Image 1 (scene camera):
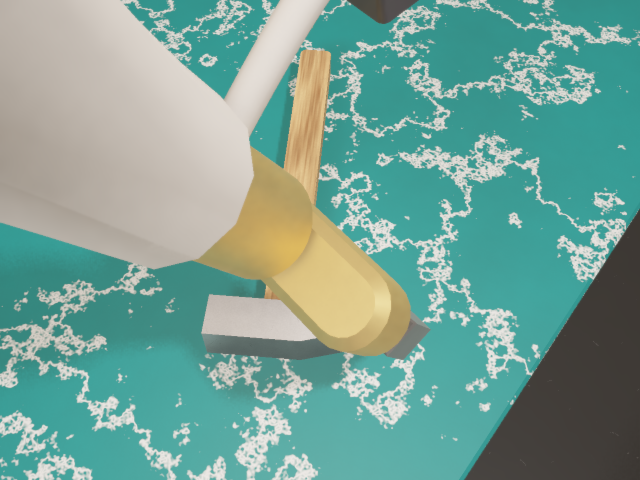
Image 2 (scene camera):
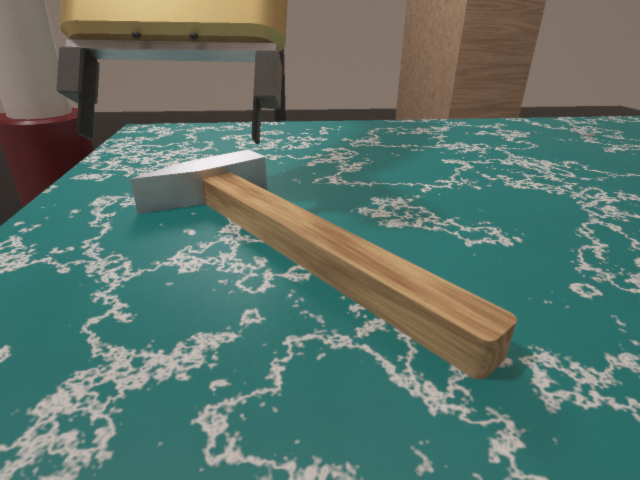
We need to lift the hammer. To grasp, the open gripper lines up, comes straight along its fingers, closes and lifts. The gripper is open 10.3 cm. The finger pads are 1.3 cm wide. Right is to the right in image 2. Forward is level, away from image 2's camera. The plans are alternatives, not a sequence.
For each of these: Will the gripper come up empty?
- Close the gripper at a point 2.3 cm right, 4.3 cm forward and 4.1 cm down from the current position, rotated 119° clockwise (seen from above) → No.
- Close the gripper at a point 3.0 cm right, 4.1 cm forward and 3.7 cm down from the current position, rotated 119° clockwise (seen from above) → No.
